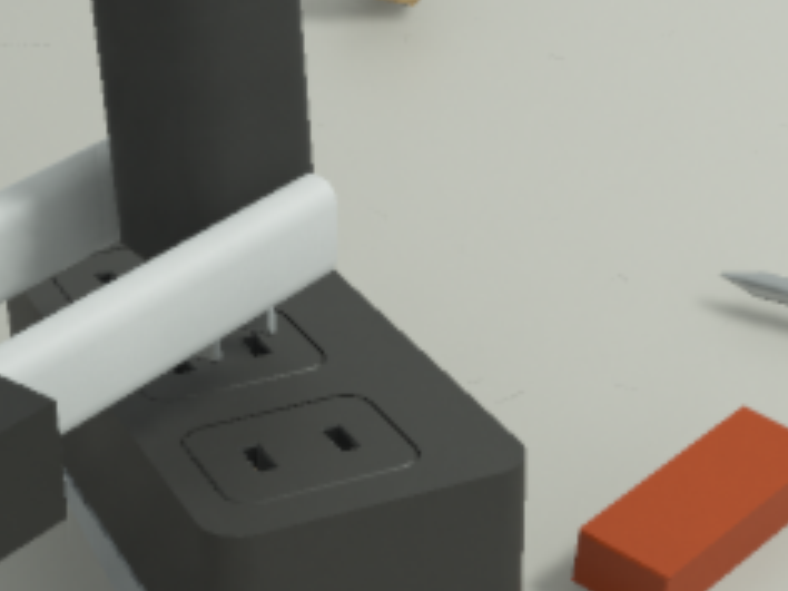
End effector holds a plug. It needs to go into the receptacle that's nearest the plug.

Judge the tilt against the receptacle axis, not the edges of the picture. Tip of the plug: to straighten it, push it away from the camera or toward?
Away
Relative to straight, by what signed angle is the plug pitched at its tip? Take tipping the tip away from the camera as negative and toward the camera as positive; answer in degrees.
+6°
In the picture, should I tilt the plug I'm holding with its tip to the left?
Yes
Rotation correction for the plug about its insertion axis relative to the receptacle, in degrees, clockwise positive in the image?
+28
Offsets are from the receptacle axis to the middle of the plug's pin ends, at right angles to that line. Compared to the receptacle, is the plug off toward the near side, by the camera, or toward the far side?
Toward the near side, 3.0 mm.
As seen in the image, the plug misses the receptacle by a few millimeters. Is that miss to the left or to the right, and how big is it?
To the right, 2.4 mm
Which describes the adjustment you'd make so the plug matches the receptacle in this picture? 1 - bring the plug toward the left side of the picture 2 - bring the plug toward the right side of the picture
1
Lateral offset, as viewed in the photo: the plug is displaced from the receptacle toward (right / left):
Right
